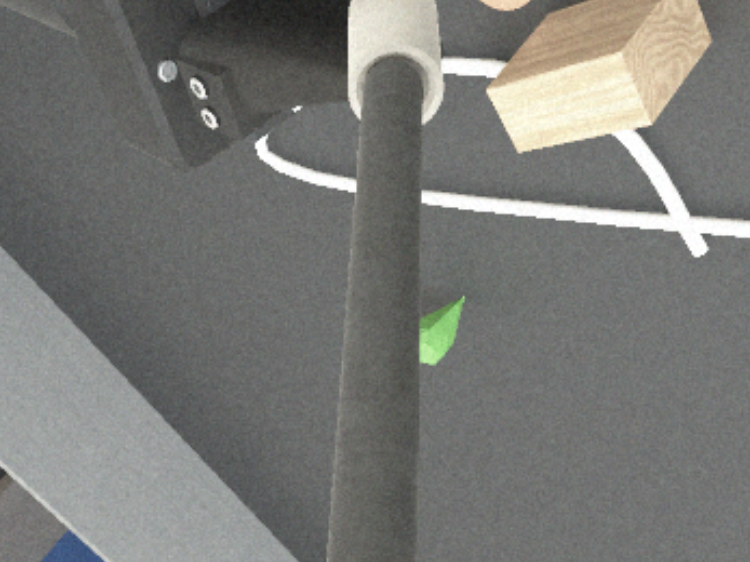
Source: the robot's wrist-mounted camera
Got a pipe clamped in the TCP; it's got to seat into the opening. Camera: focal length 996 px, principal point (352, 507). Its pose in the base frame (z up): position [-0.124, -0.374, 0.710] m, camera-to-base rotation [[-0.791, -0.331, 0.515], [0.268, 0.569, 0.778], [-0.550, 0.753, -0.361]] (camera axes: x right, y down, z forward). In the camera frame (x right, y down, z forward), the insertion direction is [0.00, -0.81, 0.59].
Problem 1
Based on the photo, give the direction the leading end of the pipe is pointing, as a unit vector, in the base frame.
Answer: [0.53, 0.02, -0.85]
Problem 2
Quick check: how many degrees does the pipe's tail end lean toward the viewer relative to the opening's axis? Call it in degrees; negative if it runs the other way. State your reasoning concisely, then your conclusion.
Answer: Leading end at (393, 89)
50 mm back along its center line: (384, 273)
If it were straight, that would be at (400, 275)
The difference has a component of 2.2 px toward the viewer
At about 5.17 px/mm, that's 2.2 / 5.17 = 0.4 mm
Its tail end leans asin(0.4 / 50) = 0° that way
So: 0
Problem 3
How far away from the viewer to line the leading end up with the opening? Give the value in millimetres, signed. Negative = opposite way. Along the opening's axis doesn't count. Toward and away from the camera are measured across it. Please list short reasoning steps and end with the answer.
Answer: Leading end at (393, 89), opening at (395, 90)
Gap along the axis ≈ 2.3 mm
Pushed straight in, it lands at (392, 82)
Its miss has a component of 8.6 px toward the viewer
Scale that way ≈ 5.11 px/mm
Offset = 8.6 / 5.11 = 1.7 mm
So: 1.7
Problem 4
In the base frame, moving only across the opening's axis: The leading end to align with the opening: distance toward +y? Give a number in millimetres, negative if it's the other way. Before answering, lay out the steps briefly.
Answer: Move to the right ≈ 0.5 mm, along [-0.81, 0.20, -0.56]
Move away from the viewer ≈ 1.7 mm, along [0.16, 0.98, 0.11]
y: 0.5 × 0.2 + 1.7 × 0.98 = 1.8 mm
So: 1.8
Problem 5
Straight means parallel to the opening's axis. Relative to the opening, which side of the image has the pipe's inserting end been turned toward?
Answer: Right
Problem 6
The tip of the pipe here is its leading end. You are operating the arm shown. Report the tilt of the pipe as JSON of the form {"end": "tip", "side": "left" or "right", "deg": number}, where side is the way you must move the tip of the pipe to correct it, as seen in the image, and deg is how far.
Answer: {"end": "tip", "side": "left", "deg": 3}
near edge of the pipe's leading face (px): (391, 60)
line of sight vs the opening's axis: 31°
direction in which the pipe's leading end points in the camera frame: [0.05, -0.80, 0.59]
